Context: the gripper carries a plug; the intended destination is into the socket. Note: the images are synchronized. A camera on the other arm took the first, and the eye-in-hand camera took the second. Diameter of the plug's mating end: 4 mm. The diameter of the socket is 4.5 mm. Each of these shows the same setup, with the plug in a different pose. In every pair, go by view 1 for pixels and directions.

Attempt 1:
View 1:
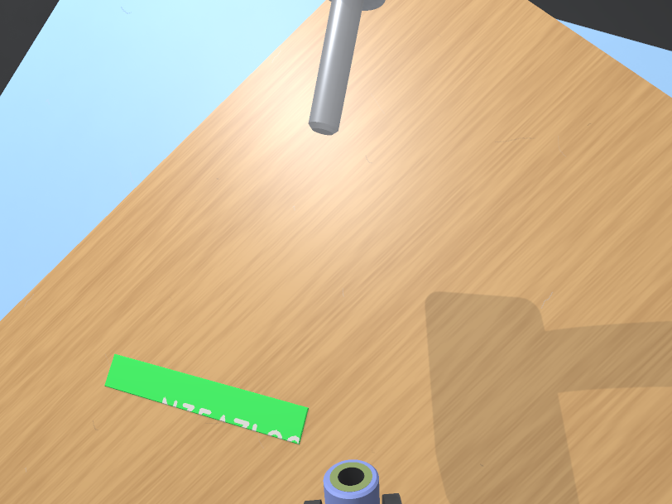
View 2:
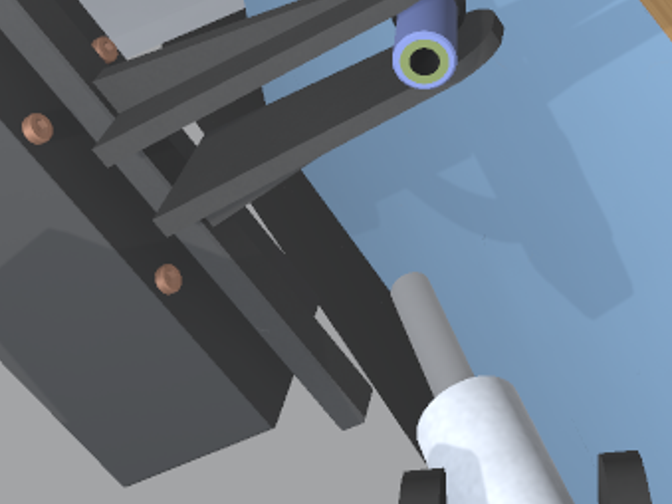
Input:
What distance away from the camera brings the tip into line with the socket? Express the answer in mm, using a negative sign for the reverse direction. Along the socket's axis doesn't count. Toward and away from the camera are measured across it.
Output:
-0.6

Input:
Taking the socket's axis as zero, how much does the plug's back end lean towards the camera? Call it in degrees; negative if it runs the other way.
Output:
-14

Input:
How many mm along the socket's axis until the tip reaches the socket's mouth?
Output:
55.0 mm

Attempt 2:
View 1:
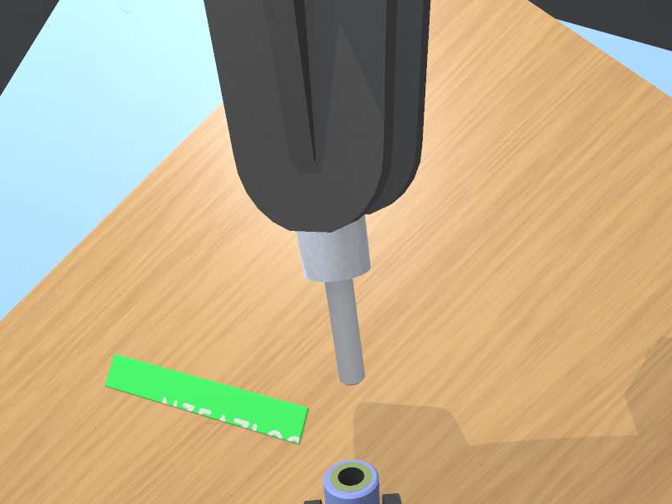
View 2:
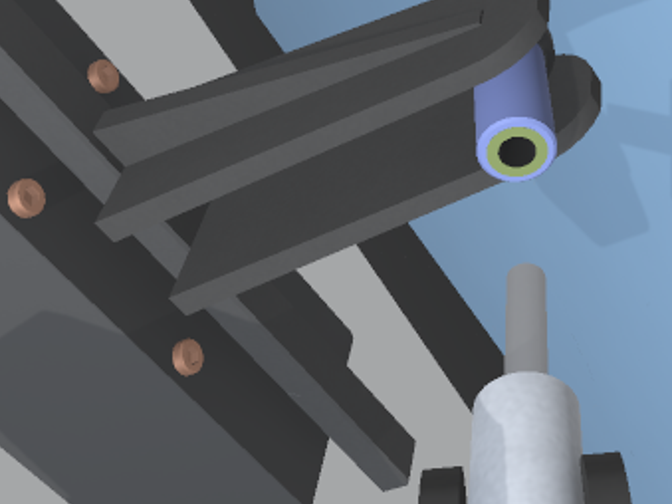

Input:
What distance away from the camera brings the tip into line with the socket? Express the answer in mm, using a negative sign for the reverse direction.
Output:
+0.8

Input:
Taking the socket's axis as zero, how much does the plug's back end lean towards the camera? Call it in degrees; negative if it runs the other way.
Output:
+2

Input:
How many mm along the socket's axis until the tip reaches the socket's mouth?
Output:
18.8 mm
